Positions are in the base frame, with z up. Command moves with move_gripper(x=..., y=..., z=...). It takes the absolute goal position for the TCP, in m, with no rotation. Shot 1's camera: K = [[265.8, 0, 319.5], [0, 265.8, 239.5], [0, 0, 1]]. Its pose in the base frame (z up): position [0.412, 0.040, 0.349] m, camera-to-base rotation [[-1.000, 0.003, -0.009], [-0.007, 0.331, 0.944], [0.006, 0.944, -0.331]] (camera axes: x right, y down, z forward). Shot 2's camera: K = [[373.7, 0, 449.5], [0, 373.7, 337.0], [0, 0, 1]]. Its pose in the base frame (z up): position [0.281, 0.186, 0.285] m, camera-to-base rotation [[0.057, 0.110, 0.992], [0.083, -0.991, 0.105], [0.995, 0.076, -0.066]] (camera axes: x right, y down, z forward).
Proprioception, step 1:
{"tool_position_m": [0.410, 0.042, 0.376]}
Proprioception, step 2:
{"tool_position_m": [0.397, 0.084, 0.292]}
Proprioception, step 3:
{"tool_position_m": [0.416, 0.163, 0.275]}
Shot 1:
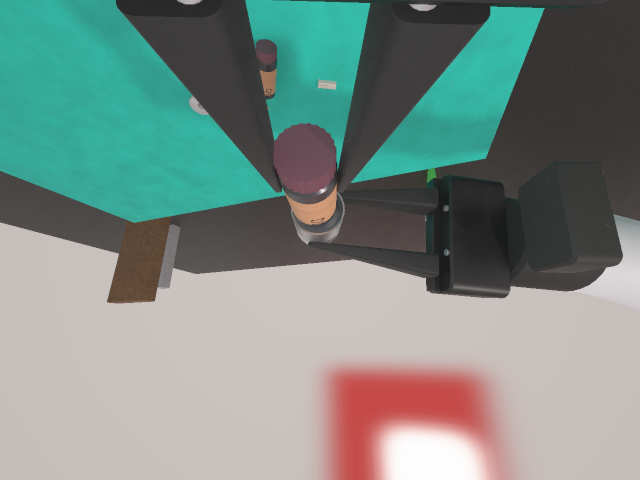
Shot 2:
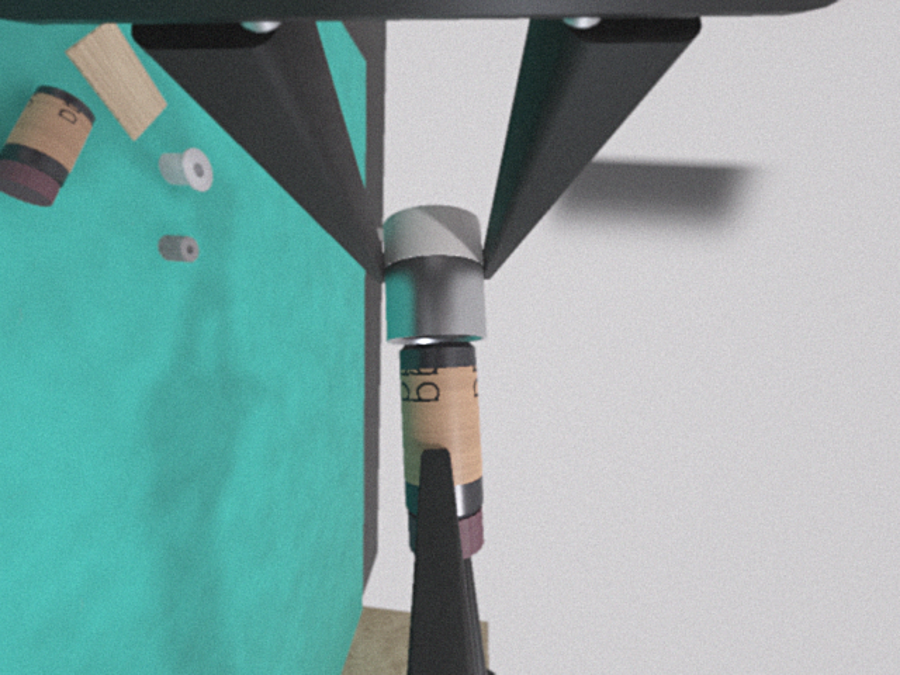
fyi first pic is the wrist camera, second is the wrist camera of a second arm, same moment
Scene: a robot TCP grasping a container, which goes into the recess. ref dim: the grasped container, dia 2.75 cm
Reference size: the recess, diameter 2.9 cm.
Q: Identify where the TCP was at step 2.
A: [0.397, 0.084, 0.292]
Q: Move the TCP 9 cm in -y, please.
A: move_gripper(x=0.416, y=0.073, z=0.275)
